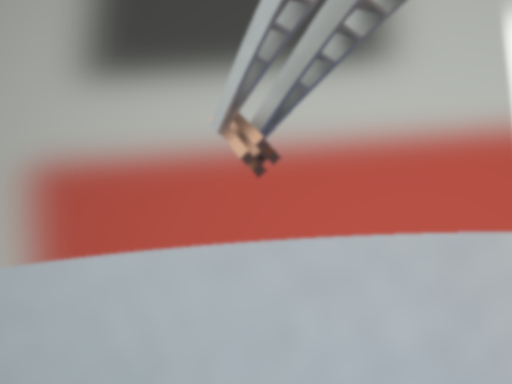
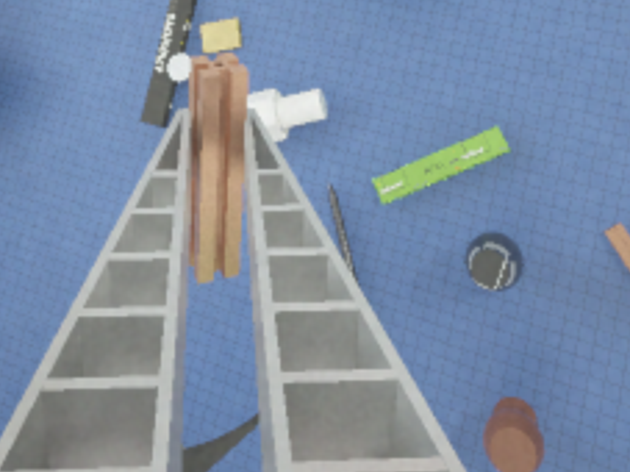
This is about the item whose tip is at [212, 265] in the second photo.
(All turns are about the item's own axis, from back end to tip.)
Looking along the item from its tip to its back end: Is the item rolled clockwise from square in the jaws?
yes

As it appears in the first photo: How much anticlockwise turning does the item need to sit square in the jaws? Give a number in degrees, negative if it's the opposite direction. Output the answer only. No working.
18

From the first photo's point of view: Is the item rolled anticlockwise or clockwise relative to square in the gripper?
clockwise

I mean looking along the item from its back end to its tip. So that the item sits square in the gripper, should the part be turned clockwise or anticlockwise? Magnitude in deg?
18 deg clockwise
